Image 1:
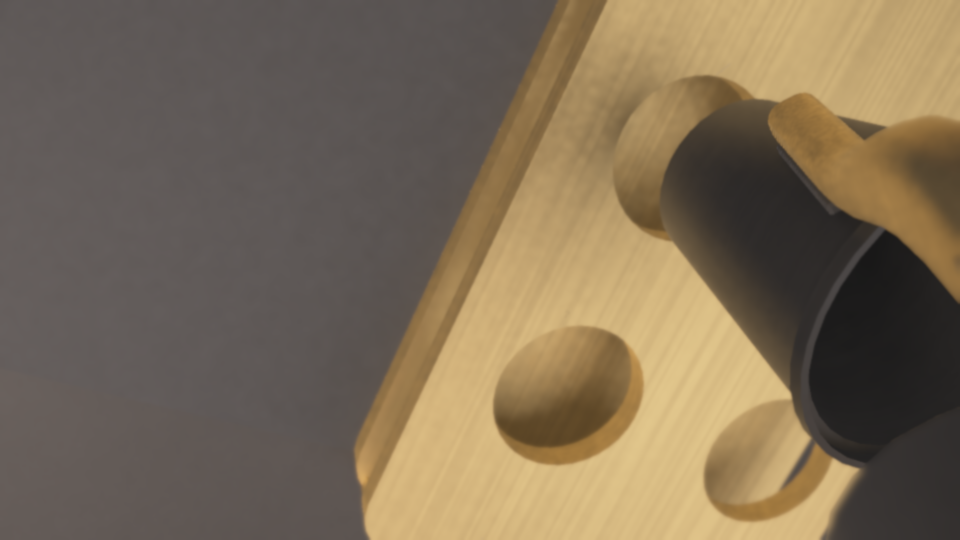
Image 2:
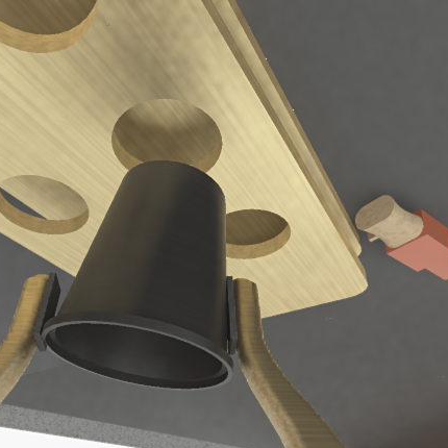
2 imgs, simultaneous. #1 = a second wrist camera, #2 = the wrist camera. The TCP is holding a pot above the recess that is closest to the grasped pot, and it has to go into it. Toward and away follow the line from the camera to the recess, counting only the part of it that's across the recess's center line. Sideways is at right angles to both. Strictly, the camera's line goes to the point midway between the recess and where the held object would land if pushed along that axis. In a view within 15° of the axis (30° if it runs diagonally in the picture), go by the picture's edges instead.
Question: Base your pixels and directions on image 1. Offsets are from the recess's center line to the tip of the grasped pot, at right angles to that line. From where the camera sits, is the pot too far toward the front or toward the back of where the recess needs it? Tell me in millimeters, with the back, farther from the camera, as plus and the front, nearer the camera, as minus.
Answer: -3 mm
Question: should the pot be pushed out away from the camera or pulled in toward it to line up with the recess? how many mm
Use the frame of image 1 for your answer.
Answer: pushed out away from the camera, 3 mm
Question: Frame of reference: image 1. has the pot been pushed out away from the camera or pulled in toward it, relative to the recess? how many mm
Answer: pulled in toward the camera, 3 mm
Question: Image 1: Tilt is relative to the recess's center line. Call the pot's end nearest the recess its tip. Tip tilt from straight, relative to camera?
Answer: 9° toward the camera.
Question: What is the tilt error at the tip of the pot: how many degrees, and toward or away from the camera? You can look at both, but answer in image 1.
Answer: 9° toward the camera
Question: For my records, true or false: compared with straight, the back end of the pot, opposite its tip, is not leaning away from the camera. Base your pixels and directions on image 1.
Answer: False
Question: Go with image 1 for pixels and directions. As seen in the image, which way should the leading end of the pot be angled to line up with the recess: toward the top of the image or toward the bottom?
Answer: bottom
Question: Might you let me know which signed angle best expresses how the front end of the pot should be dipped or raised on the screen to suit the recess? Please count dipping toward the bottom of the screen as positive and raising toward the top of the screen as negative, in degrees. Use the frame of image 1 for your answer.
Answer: +3°
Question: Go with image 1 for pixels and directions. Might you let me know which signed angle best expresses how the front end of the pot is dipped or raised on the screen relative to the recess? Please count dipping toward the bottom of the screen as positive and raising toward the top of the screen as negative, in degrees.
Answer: -3°
